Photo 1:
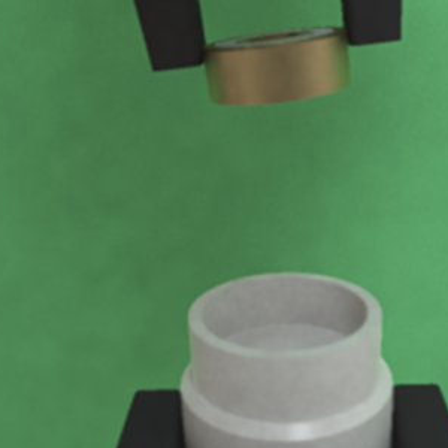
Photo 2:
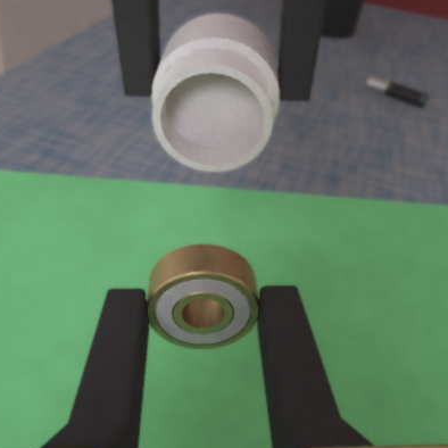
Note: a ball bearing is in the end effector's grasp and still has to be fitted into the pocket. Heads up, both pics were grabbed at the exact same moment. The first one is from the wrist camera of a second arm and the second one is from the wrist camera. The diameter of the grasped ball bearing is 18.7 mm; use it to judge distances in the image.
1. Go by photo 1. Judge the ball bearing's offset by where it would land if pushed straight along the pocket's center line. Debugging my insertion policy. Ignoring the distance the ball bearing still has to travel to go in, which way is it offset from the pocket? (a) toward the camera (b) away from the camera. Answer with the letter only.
b
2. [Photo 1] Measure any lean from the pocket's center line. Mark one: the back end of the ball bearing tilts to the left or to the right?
left
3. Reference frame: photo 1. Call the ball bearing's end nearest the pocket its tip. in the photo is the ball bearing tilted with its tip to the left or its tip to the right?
right
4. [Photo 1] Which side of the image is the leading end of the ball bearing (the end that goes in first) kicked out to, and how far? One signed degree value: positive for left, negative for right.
-5.4°
